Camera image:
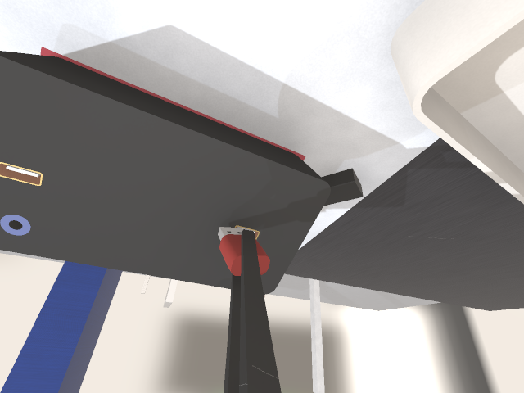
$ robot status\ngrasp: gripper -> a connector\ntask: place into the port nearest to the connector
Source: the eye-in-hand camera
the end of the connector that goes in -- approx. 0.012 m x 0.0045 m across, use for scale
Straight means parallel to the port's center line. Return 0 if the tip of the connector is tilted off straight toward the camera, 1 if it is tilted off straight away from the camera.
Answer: 1
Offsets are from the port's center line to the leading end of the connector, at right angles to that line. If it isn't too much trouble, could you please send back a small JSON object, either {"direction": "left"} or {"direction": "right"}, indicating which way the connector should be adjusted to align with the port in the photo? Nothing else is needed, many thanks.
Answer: {"direction": "right"}
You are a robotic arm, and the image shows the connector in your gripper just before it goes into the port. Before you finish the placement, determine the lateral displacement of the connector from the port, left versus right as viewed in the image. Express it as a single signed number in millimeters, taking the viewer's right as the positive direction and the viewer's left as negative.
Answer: -7.4 mm
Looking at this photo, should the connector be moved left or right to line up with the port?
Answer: It should be moved right.
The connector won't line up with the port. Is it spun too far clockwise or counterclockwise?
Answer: It's spun 8° too far counterclockwise.
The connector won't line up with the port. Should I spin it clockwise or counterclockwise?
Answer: Spin it 8° clockwise.
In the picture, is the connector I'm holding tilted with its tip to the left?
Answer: Yes
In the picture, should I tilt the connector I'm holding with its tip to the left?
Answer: No
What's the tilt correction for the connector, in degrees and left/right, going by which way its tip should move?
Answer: 11° right
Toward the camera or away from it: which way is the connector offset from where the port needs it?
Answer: Toward
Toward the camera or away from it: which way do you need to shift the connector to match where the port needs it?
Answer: Away
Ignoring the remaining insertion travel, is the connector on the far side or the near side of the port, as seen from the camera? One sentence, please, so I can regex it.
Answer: It is on the near side.
